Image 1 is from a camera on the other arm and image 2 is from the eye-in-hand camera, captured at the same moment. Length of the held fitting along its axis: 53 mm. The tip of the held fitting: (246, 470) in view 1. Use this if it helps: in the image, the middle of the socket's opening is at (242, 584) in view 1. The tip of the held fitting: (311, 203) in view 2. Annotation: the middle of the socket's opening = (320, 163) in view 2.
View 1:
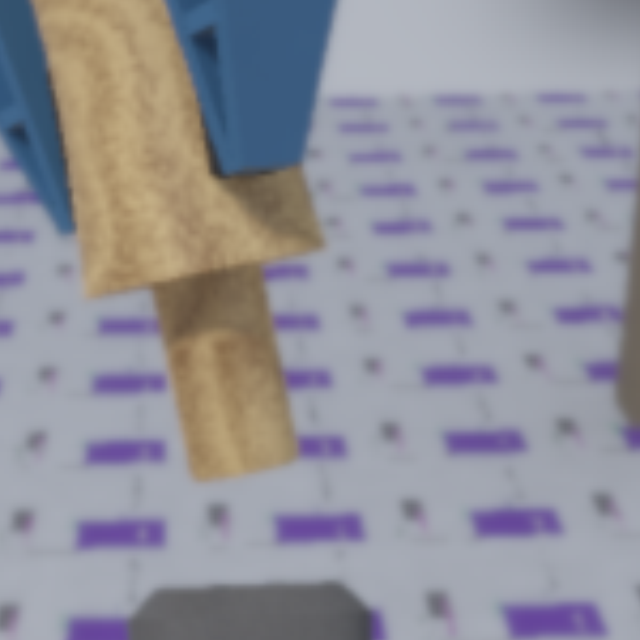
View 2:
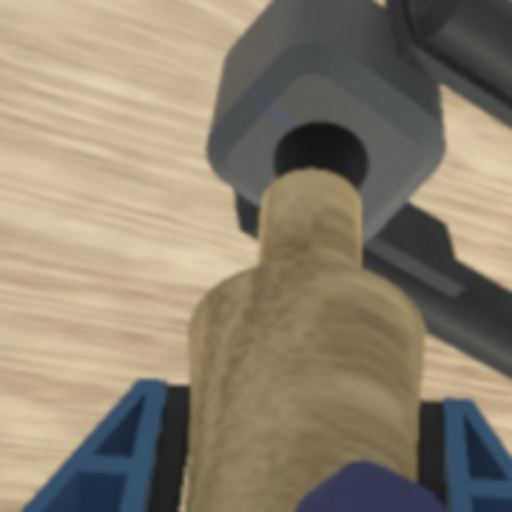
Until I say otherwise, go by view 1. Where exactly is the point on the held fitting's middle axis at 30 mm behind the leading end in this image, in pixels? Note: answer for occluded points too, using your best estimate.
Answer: (174, 121)

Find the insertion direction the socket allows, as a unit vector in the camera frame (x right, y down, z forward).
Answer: [0.04, 1.00, 0.06]

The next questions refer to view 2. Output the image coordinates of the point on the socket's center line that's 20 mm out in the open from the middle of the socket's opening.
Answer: (313, 273)

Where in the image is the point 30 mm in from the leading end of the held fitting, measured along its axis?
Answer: (302, 462)

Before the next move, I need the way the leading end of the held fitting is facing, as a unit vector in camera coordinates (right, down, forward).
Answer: [0.01, -0.61, 0.79]

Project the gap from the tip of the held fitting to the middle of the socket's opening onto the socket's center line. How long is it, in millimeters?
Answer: 10.1 mm

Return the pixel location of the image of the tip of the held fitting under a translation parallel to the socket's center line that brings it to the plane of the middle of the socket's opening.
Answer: (315, 152)

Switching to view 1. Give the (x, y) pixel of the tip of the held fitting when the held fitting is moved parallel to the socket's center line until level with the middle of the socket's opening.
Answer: (250, 584)

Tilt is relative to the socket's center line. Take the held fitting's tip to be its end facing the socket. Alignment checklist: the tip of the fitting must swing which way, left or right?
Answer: left

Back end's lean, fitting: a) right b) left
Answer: b

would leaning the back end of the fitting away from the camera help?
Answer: yes

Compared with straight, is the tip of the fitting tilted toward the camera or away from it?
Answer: The tip is tilted 9° away from the camera.

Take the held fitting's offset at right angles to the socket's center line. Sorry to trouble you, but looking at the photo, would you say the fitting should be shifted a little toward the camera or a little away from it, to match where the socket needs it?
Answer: toward

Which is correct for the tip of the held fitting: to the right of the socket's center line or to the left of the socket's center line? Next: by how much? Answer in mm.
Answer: Right, 0.7 mm

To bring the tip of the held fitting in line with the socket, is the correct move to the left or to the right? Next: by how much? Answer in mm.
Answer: Left, 0.7 mm

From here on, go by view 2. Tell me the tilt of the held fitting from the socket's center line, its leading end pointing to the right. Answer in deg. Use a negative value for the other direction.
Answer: -1
